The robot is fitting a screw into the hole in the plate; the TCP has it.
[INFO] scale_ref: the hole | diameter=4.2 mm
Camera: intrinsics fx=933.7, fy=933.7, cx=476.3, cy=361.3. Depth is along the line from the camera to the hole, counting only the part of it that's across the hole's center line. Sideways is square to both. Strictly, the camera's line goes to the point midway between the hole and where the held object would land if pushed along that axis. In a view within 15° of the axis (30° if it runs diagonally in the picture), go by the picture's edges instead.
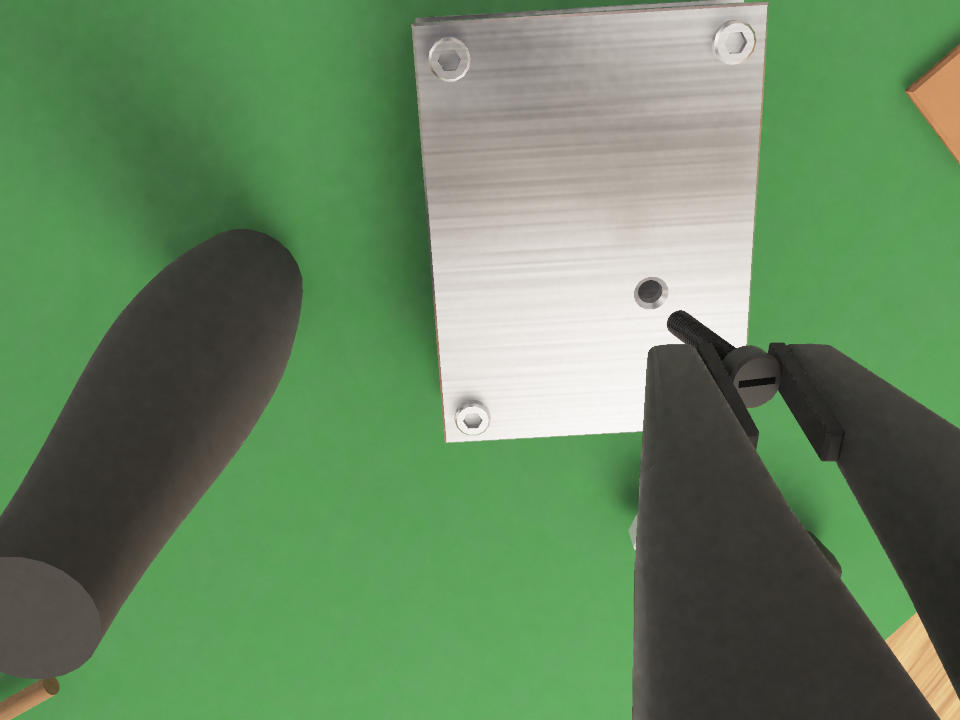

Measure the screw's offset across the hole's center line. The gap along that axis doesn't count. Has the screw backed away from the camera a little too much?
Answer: No
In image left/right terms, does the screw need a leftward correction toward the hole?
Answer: Yes
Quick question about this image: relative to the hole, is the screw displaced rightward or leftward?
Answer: It's displaced rightward.
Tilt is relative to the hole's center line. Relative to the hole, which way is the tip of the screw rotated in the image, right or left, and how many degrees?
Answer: Left, 11 degrees
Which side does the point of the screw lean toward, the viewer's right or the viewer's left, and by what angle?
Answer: The viewer's left, 11°
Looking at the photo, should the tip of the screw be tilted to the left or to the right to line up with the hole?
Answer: To the right.
